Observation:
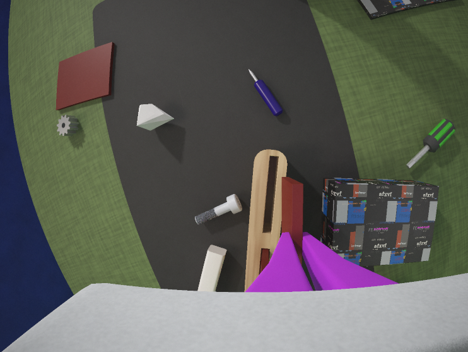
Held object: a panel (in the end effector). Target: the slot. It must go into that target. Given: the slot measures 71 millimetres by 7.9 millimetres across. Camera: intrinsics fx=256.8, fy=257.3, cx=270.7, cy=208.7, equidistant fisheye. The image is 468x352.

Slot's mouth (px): [270, 195]
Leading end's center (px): [284, 216]
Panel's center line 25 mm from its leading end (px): [287, 222]
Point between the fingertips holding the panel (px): [294, 240]
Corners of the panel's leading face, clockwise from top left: [281, 176], [288, 176], [287, 253], [281, 253]
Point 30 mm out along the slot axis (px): [271, 202]
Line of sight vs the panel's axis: 12°
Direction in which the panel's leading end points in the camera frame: [-0.02, -0.16, 0.99]
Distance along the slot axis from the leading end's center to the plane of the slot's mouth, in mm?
Hard to tell when looking along the axis: probably 0 to 19 mm. A side view would help.
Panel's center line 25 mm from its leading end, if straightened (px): [287, 223]
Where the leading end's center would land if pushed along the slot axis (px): [284, 214]
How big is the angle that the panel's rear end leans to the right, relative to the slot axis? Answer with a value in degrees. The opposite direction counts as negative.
0
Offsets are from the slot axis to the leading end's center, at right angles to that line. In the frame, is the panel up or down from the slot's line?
It's down from the line in the frame.
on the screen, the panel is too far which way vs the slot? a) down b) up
a
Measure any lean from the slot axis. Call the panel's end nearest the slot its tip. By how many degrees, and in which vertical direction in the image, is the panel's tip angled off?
3° down
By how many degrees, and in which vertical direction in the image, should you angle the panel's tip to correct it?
3° up
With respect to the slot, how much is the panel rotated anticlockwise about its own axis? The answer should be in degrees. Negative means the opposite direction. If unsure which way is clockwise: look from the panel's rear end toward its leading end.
6
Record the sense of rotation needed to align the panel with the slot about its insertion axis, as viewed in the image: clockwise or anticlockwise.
clockwise
